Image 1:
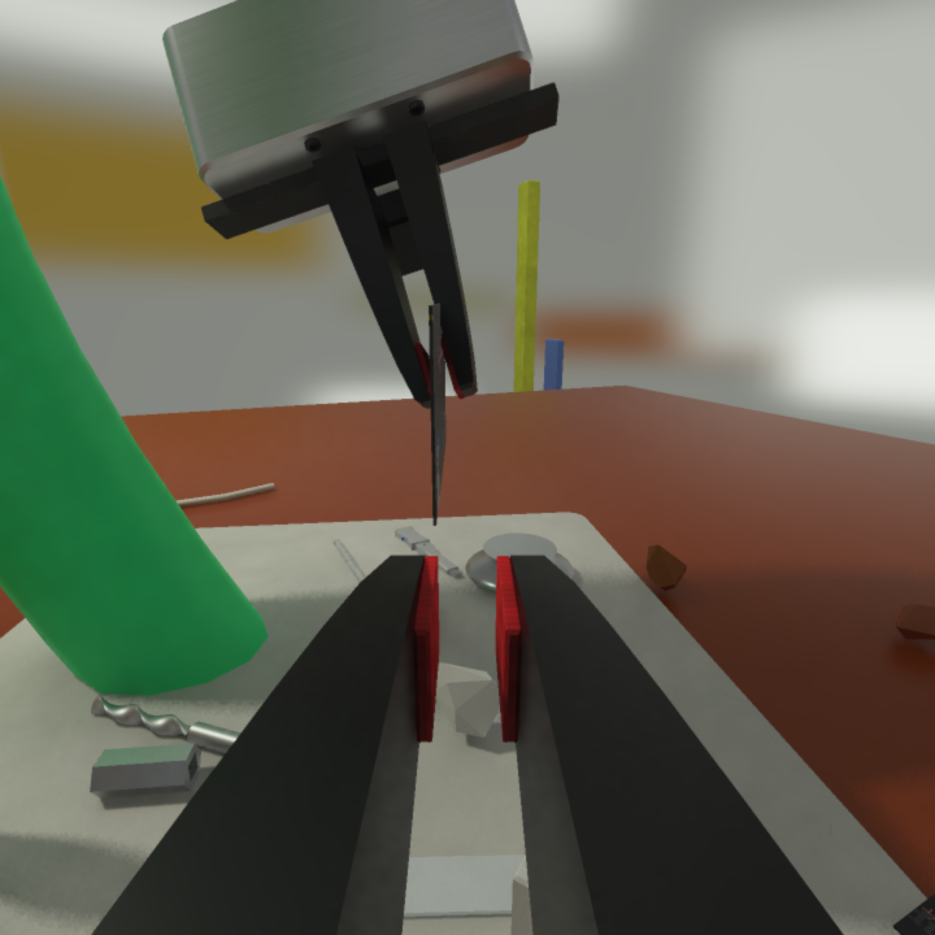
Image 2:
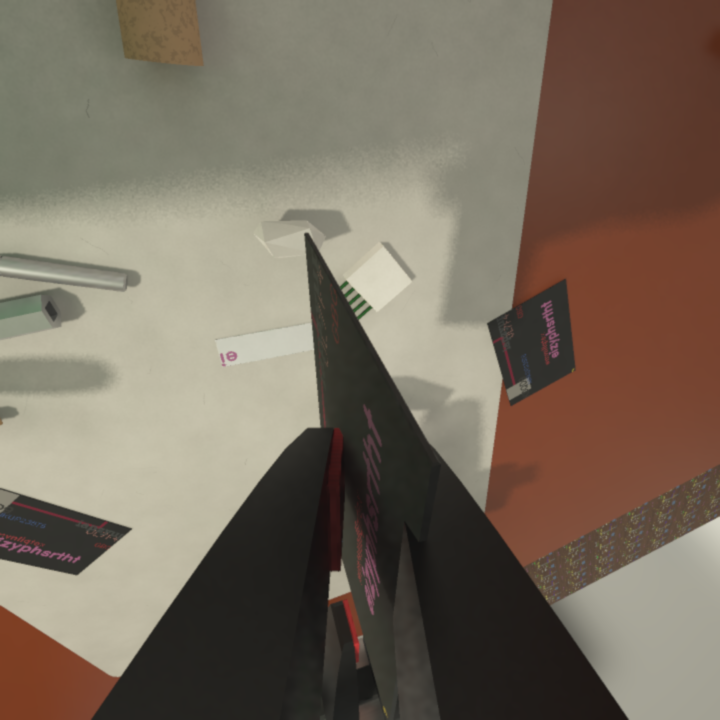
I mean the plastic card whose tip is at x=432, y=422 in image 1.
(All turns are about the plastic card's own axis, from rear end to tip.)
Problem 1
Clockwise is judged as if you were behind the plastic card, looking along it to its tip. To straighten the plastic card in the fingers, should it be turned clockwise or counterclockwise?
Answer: clockwise
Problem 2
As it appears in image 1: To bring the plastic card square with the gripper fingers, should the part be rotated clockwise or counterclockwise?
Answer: counterclockwise
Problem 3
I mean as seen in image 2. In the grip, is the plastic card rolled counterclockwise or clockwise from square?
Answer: counterclockwise
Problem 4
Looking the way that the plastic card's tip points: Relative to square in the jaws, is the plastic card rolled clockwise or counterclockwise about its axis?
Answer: counterclockwise
